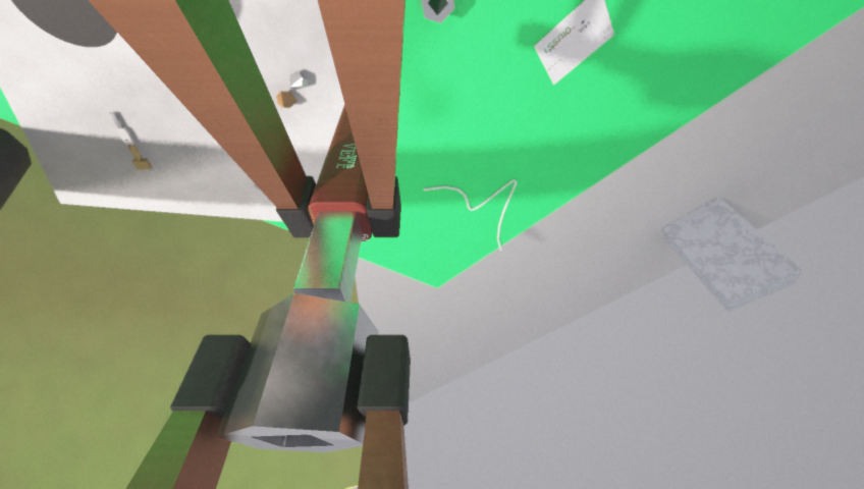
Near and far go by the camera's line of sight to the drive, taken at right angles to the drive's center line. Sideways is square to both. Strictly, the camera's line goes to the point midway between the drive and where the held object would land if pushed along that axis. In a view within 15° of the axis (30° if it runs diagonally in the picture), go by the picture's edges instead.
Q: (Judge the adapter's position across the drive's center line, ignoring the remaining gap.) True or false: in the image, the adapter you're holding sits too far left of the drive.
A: False

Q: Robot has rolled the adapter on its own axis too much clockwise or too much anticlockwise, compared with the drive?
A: anticlockwise
